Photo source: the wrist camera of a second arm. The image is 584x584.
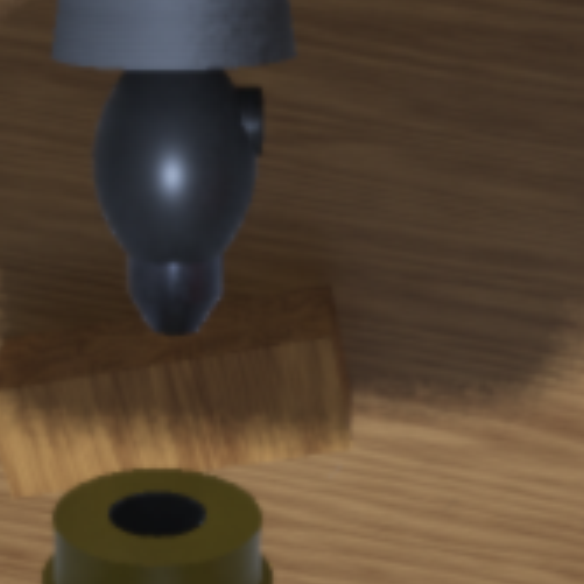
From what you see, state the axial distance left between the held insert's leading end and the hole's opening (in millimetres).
20.8
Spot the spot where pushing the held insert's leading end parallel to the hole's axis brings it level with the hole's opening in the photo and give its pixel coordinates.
(174, 507)
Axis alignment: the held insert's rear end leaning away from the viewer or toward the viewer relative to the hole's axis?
away
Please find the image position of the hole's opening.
(157, 513)
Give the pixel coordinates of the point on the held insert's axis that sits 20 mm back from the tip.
(174, 132)
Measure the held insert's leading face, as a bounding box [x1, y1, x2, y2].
[151, 321, 199, 335]
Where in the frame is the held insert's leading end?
(175, 328)
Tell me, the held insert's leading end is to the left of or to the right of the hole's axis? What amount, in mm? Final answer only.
1.8 mm right
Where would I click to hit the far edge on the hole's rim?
(157, 492)
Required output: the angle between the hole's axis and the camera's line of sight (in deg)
62
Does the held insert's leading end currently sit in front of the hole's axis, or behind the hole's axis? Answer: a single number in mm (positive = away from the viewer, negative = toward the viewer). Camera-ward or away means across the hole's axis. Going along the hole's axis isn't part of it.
1.5
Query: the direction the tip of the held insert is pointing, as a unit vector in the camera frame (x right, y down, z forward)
[0.01, 0.93, 0.36]
